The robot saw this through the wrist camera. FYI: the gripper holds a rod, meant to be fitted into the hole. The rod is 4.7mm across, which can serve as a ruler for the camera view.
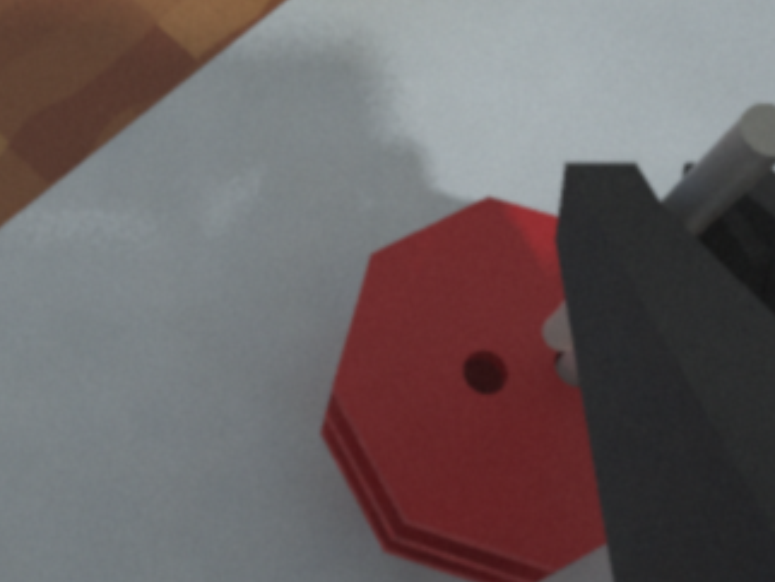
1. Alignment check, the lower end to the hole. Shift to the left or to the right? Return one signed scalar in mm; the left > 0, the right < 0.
6
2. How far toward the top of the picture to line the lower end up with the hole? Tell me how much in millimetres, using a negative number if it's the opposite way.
0
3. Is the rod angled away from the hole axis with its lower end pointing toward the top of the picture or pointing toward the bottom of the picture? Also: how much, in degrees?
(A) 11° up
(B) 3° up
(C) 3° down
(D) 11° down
B
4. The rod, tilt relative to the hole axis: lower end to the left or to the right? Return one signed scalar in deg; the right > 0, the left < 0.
-1
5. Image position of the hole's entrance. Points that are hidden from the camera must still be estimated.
[485, 372]
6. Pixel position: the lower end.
[560, 333]
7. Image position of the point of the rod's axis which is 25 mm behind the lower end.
[618, 277]
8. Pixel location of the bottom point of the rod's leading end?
[562, 351]
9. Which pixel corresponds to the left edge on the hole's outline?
[462, 372]
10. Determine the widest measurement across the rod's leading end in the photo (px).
38
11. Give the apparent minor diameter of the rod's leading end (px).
34
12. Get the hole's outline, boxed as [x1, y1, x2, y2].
[462, 350, 507, 394]
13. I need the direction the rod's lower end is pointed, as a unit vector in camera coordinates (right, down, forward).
[-0.01, 0.42, 0.91]
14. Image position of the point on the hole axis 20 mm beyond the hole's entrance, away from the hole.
[512, 328]
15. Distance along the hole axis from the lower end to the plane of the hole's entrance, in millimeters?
19 mm
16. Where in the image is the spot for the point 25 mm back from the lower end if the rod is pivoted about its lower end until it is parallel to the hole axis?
[612, 264]
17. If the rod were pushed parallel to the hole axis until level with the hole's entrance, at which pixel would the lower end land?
[529, 374]
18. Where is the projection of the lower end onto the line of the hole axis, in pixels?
[512, 330]
